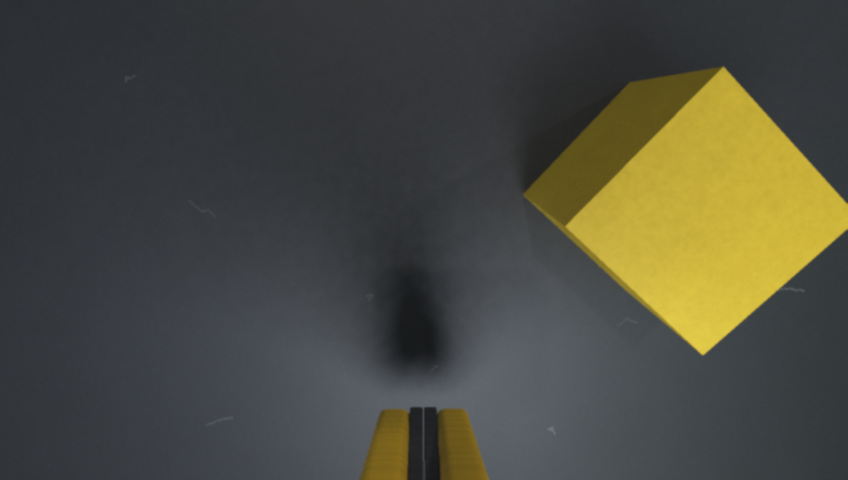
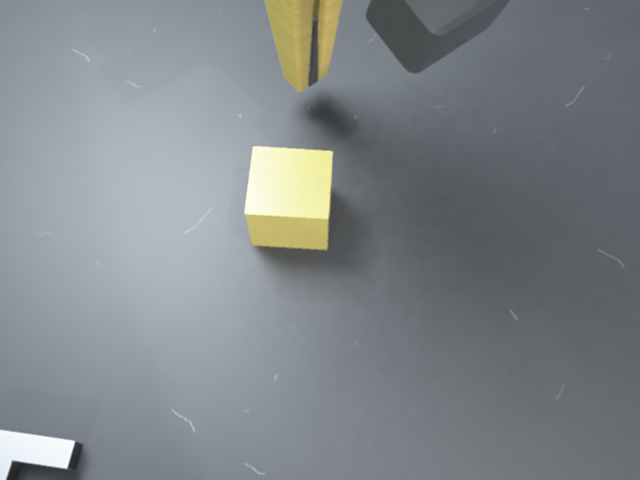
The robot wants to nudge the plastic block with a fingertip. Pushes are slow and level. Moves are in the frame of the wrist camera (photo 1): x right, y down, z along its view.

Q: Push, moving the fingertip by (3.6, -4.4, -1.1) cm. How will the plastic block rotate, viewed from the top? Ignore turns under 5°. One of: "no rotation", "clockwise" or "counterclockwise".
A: clockwise
